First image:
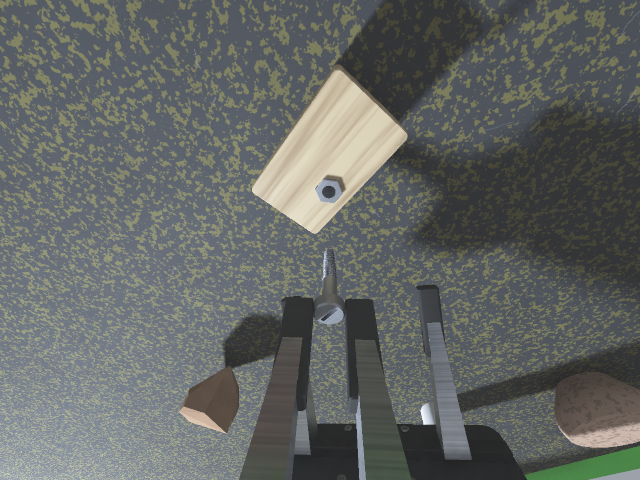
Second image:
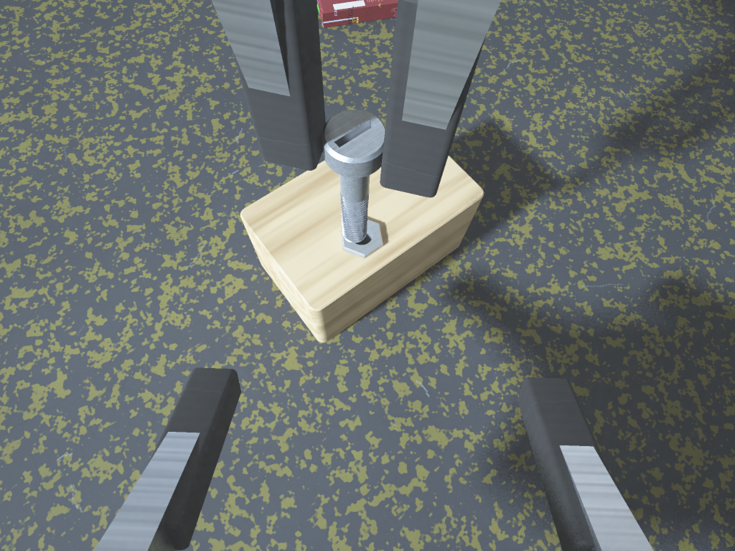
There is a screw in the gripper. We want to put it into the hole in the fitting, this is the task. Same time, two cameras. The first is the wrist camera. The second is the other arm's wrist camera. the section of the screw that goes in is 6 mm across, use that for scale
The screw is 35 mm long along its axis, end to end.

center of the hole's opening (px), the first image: (328, 192)
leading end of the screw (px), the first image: (330, 253)
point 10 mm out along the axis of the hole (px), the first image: (328, 200)
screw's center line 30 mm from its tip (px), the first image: (329, 303)
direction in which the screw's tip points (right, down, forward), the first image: [0.05, -0.57, 0.82]
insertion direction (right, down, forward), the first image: [0.04, -0.57, 0.82]
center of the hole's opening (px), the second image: (361, 235)
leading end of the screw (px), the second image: (354, 232)
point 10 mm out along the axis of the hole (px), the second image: (362, 219)
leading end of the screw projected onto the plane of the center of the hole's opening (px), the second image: (353, 281)
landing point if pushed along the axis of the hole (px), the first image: (331, 219)
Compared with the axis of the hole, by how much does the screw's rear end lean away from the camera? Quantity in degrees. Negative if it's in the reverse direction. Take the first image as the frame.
0.3
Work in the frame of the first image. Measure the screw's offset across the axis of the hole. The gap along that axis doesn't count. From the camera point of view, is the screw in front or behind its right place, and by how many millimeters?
Behind, 16 mm
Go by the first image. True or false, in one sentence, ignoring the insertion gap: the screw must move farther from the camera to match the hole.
False, it must not move farther from the camera.
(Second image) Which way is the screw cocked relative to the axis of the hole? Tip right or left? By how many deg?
right, 0.3°
